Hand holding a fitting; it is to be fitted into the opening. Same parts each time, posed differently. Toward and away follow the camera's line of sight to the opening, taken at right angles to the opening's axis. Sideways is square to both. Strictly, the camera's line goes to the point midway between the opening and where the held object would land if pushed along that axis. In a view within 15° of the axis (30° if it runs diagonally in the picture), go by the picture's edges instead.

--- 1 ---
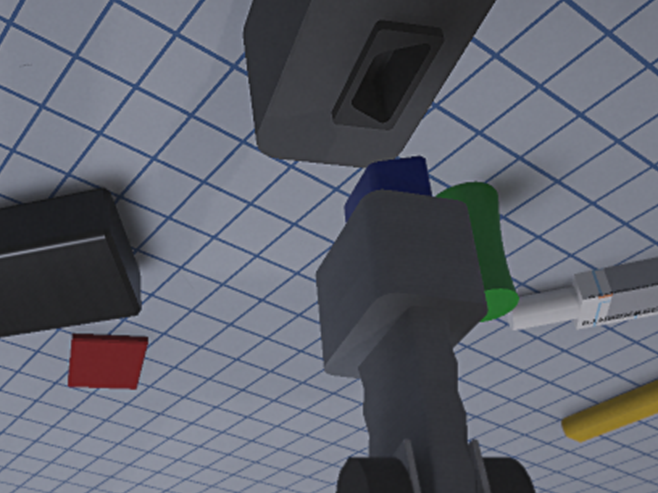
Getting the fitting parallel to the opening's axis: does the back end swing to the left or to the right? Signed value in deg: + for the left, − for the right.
-2.8

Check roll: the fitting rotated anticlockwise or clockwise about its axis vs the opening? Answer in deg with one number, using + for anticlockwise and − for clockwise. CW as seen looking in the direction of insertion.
-0.1

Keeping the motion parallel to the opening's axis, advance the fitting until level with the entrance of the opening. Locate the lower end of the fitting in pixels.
(355, 79)

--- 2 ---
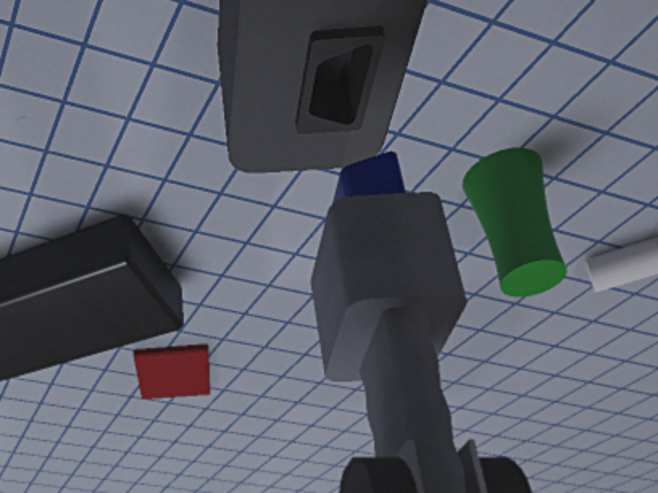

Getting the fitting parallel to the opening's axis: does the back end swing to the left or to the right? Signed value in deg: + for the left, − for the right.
+0.2

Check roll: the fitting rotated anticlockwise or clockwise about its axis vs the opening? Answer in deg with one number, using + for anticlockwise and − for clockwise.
0.0

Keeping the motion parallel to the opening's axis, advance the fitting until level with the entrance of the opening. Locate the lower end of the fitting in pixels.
(340, 87)

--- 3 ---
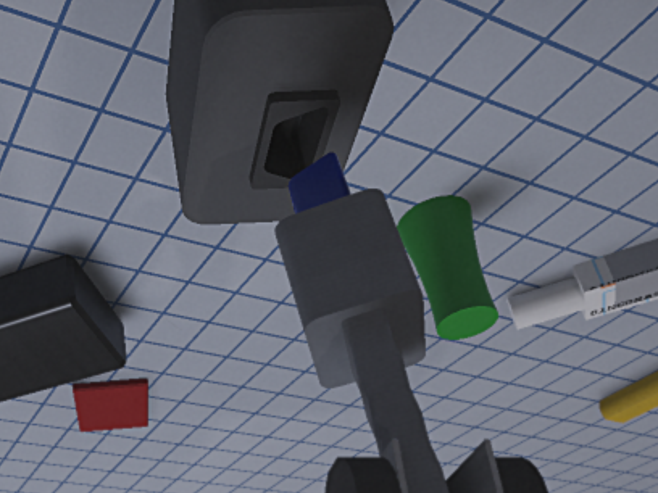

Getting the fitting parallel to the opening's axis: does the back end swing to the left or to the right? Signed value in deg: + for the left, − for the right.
+3.7

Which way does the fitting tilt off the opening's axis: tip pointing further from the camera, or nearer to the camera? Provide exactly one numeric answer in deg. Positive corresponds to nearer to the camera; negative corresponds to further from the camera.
+1.6

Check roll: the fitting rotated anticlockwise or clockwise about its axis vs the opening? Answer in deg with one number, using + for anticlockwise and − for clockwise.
+21.5

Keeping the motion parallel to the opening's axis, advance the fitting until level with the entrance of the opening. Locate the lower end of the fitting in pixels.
(299, 124)

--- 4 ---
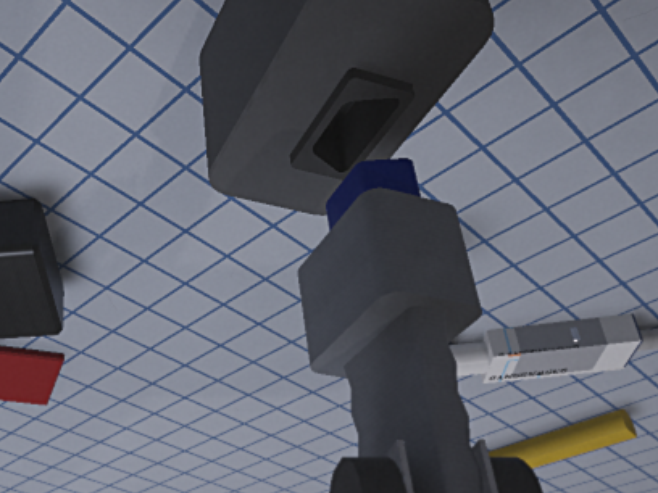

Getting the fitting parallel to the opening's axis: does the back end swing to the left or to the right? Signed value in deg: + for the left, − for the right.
0.0

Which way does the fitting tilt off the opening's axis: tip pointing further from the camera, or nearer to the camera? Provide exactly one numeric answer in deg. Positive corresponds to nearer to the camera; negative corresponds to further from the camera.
0.0

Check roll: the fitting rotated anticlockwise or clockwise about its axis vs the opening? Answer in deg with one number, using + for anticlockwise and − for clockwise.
0.0

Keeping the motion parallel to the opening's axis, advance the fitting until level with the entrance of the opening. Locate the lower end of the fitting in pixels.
(351, 133)

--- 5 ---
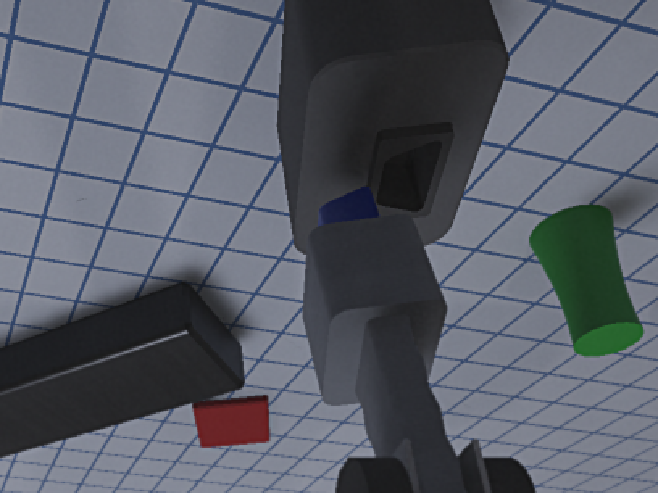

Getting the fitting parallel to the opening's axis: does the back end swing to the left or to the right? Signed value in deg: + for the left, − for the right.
+4.8

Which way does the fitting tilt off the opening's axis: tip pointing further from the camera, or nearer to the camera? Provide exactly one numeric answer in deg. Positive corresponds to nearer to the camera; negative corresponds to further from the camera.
-7.6

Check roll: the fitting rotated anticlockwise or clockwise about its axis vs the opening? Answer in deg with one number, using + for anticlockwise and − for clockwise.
+0.5

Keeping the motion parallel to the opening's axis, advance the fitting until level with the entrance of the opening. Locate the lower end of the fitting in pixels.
(333, 184)

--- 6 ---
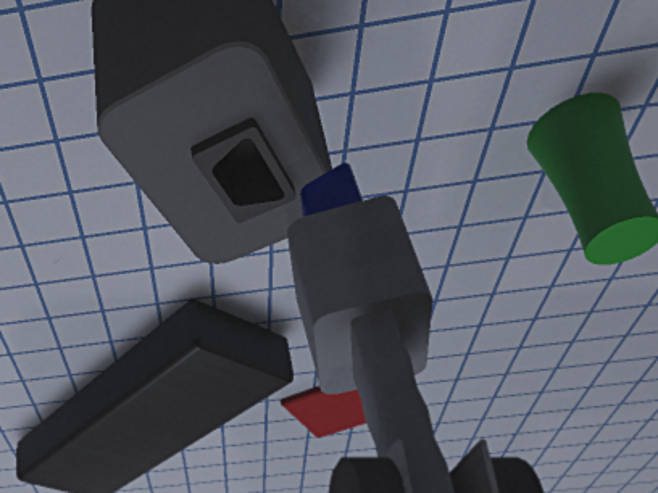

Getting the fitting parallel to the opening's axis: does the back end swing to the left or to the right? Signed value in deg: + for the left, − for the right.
+3.4

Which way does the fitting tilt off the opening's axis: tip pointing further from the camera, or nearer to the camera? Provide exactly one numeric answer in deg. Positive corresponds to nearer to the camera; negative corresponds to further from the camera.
-0.6

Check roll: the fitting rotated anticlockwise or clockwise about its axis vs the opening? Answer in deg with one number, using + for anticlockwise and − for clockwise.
-15.6

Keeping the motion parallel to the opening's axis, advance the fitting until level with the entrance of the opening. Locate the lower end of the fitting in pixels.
(314, 153)

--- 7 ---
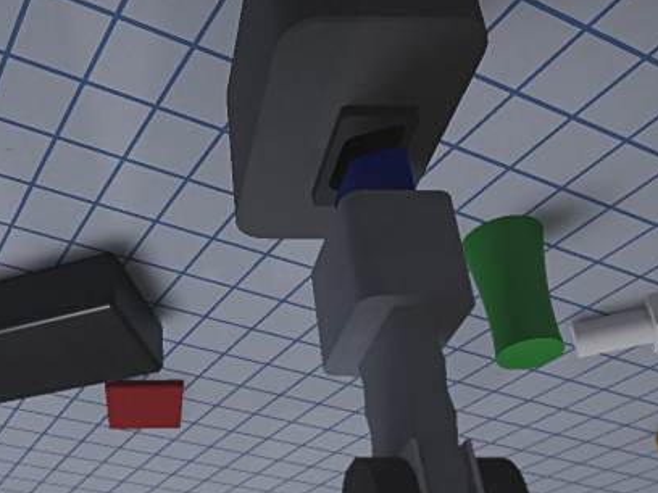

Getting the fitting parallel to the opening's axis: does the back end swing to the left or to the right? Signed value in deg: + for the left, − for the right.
+0.3

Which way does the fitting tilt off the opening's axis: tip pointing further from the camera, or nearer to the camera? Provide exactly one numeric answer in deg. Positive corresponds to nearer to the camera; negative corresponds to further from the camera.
+0.5

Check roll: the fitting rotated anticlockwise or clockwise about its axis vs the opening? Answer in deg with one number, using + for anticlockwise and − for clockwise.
0.0

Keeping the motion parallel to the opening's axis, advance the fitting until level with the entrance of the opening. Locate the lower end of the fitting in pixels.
(363, 164)

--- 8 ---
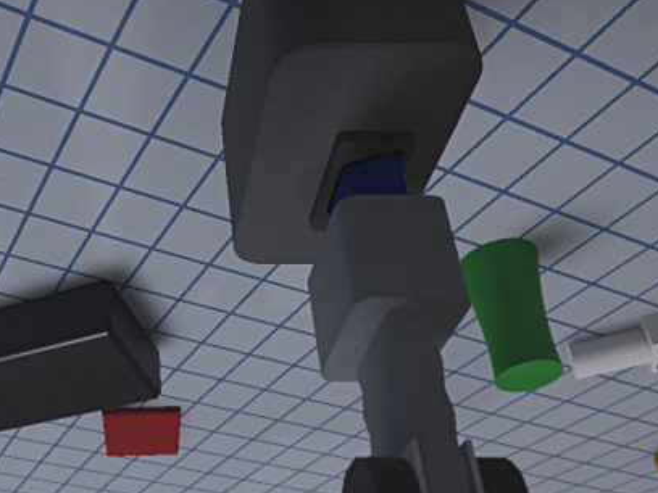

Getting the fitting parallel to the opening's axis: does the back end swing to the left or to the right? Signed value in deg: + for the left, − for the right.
0.0

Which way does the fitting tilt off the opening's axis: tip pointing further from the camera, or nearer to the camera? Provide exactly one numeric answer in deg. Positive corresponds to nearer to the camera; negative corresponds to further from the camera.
0.0

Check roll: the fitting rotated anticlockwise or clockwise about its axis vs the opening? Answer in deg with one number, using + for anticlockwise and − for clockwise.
0.0

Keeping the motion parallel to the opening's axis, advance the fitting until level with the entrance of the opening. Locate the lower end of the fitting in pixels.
(360, 189)
